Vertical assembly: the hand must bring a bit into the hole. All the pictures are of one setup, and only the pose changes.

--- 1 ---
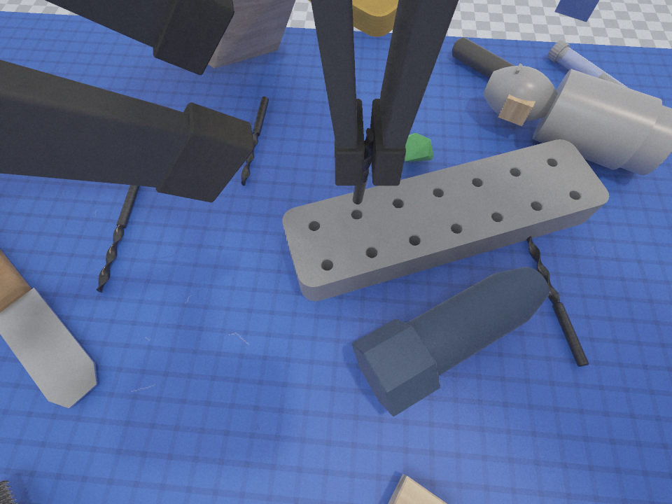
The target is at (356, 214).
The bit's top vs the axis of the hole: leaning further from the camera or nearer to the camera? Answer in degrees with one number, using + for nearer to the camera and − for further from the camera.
15
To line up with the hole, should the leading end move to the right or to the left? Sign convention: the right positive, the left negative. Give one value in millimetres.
0.3
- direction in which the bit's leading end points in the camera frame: [-0.01, 0.19, 0.98]

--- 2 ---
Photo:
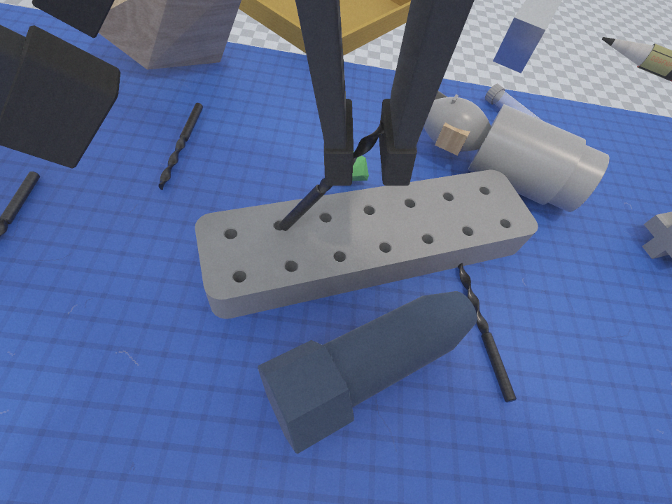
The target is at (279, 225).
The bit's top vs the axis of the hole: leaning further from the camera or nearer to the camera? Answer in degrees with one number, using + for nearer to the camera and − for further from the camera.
0
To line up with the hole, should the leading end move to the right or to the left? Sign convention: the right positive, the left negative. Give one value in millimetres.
-1.4
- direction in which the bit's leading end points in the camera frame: [-0.59, 0.46, 0.66]

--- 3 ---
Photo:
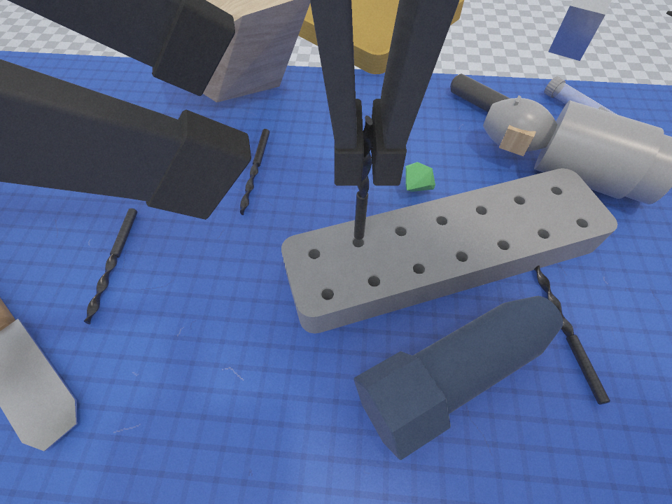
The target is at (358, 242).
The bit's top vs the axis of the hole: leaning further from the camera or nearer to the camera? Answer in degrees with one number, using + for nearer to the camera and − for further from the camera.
0
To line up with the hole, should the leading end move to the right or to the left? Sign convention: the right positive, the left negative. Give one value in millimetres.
0.0
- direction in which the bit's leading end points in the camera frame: [0.00, 0.53, 0.85]

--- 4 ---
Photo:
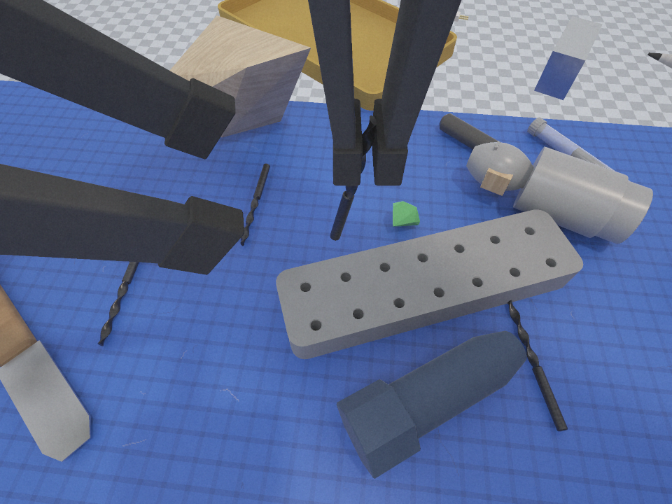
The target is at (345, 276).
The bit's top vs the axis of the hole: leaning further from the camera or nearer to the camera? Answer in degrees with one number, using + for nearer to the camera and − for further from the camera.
-1
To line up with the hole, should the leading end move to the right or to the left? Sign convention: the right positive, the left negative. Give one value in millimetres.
5.2
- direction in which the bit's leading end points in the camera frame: [-0.19, 0.54, 0.82]

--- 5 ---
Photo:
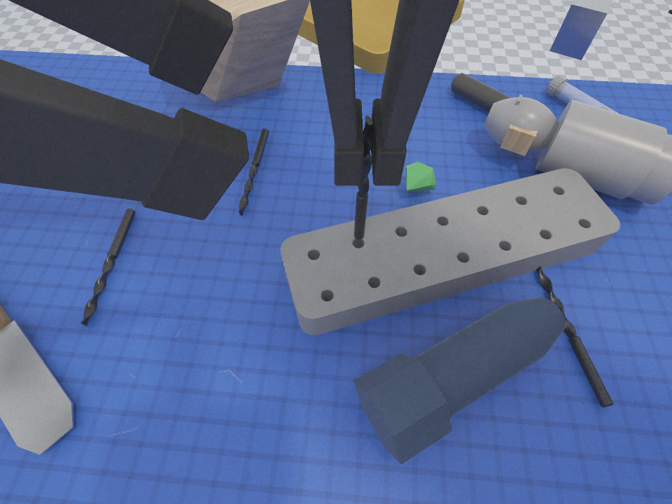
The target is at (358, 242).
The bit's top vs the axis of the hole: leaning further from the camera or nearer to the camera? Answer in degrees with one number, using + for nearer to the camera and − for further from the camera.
0
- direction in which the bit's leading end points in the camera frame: [0.00, 0.53, 0.85]

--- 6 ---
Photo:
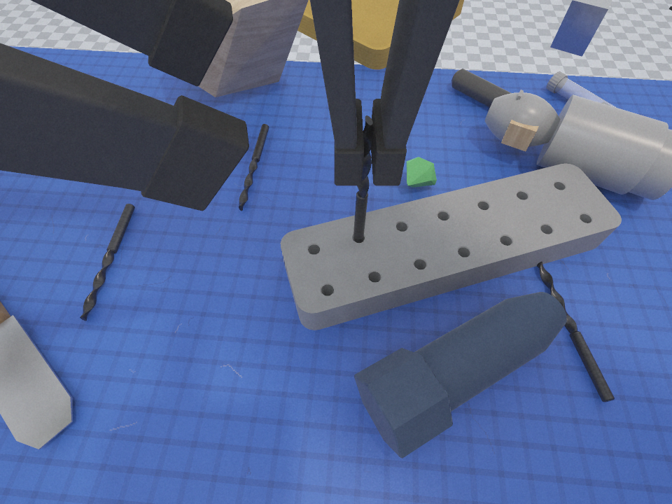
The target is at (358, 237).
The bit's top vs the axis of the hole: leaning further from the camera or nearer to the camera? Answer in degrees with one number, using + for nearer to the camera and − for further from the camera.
0
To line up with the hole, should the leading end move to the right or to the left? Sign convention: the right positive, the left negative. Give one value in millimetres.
0.2
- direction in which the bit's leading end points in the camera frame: [0.00, 0.53, 0.85]

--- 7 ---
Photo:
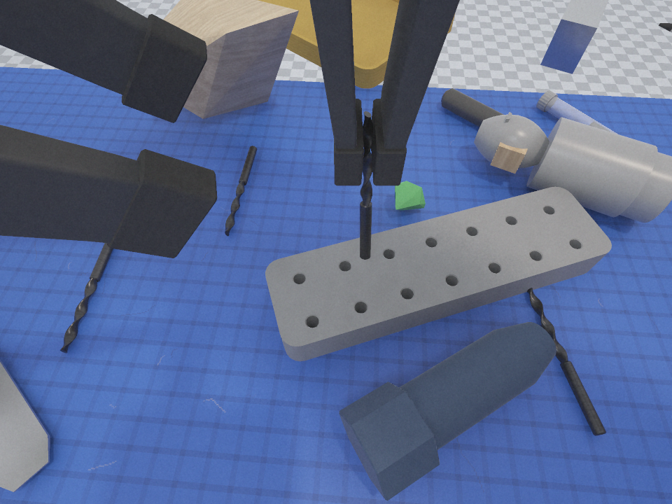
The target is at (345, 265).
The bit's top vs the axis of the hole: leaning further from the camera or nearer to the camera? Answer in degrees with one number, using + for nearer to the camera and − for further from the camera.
-13
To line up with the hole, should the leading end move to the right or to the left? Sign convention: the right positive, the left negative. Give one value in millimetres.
-7.9
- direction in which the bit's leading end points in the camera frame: [0.04, 0.72, 0.69]
